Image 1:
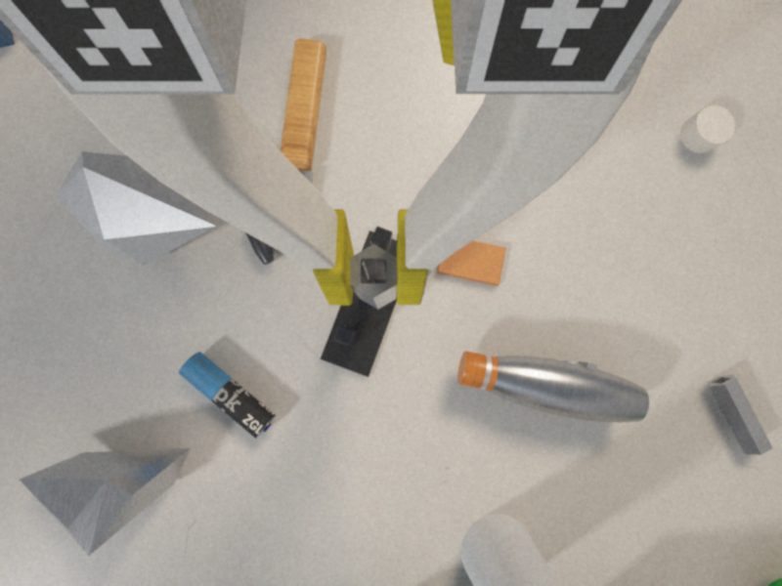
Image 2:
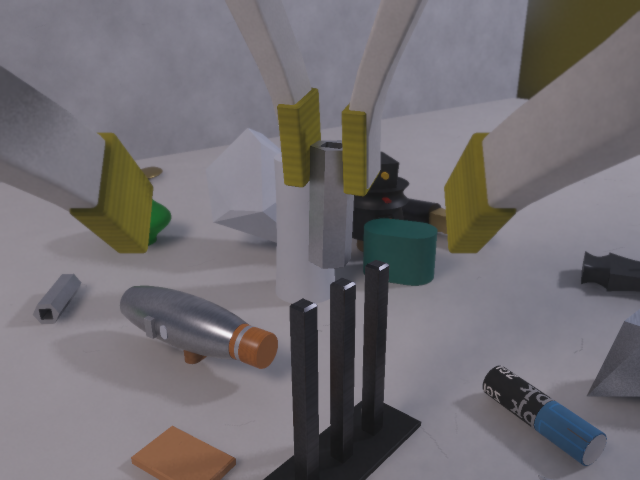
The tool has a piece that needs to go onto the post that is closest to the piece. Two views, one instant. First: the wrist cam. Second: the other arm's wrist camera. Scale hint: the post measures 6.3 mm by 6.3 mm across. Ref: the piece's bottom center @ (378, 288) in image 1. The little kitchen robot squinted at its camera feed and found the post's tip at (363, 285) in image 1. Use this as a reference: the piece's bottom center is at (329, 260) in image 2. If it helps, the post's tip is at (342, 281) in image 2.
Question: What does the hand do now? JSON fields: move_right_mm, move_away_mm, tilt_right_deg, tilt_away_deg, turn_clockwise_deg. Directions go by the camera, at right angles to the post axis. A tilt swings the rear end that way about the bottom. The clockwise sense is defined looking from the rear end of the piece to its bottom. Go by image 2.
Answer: {"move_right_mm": 4.3, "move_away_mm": -3.6, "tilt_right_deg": -2, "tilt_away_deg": 2, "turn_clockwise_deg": 20}
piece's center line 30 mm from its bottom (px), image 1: (374, 275)
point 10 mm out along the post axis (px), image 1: (362, 281)
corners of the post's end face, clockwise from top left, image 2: (331, 282), (341, 277), (354, 281), (344, 287)
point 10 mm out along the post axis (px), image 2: (343, 253)
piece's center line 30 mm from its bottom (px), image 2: (332, 172)
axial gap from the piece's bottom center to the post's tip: 6.0 mm
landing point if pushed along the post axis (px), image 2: (329, 277)
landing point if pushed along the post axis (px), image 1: (378, 290)

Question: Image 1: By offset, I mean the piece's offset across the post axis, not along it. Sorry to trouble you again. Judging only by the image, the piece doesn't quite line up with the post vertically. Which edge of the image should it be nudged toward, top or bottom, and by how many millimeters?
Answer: Top, 2.0 mm

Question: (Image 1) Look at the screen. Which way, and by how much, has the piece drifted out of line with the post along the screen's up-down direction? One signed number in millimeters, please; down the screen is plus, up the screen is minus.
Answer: +2.0 mm
